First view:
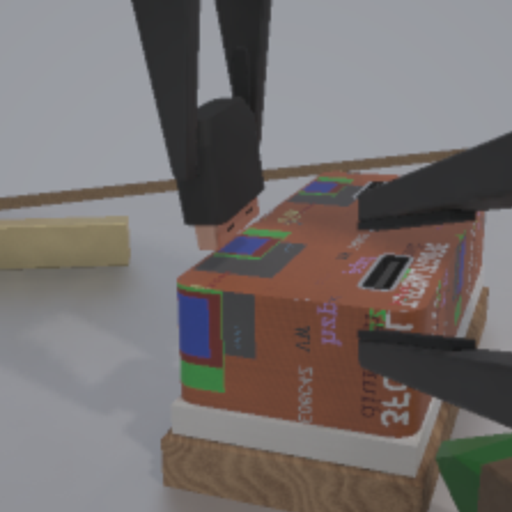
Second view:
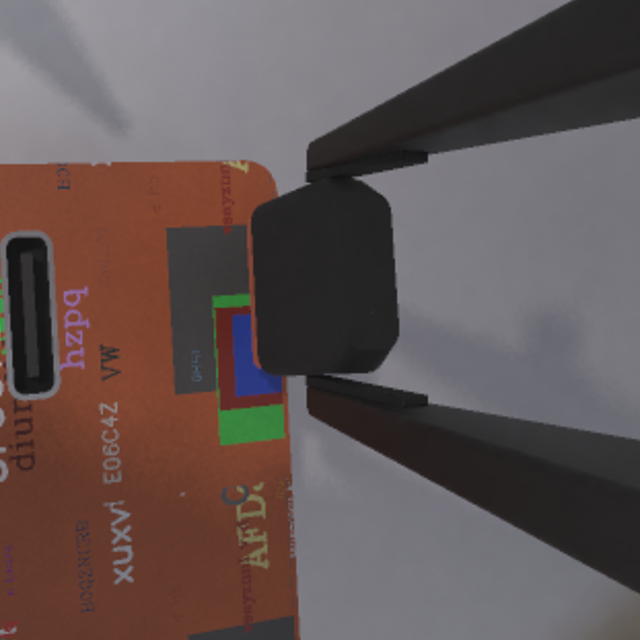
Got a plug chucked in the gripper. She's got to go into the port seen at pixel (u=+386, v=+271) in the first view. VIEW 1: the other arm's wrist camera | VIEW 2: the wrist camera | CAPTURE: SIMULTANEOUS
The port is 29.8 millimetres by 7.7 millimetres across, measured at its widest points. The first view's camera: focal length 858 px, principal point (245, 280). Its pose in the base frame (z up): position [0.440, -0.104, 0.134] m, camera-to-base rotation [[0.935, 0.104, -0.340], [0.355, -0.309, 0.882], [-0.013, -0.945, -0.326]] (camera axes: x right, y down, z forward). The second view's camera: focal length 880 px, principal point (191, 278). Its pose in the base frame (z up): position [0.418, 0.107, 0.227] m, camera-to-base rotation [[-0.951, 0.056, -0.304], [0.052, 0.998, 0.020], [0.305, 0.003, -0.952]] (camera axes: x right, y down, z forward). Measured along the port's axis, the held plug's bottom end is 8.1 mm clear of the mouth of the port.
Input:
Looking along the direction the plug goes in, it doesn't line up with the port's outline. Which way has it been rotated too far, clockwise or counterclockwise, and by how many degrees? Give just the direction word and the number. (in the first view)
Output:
clockwise 3
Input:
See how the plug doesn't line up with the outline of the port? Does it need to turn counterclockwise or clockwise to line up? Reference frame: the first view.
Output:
counterclockwise
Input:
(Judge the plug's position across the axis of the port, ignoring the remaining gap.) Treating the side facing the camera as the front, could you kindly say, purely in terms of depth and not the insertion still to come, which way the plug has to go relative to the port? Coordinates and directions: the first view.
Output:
Toward the front
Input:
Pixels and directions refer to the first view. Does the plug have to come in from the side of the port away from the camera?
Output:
Yes
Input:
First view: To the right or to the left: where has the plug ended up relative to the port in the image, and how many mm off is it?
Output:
To the left, 43.4 mm
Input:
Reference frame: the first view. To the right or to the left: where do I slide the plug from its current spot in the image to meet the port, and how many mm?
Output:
To the right, 43.4 mm
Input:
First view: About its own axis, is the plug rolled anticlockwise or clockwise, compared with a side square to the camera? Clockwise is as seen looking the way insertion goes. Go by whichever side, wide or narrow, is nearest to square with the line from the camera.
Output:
Clockwise
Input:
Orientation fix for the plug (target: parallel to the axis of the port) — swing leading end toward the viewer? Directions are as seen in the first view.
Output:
Yes
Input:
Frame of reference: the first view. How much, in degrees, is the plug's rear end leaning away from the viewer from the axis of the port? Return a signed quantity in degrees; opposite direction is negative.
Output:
-5
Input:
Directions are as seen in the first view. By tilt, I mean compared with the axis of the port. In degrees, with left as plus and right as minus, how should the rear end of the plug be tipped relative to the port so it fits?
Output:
-8°
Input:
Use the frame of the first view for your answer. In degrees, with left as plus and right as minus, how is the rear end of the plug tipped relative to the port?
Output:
+8°
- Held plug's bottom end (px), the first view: (230, 230)
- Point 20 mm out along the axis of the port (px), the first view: (390, 199)
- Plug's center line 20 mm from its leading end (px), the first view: (218, 162)
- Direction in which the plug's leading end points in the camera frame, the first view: [0.15, 0.91, 0.39]
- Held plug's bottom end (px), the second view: (265, 292)
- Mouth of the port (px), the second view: (30, 315)
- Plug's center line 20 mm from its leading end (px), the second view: (319, 281)
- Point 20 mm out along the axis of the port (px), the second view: (46, 320)
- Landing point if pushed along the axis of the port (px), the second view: (250, 292)
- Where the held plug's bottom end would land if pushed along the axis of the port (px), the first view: (230, 257)
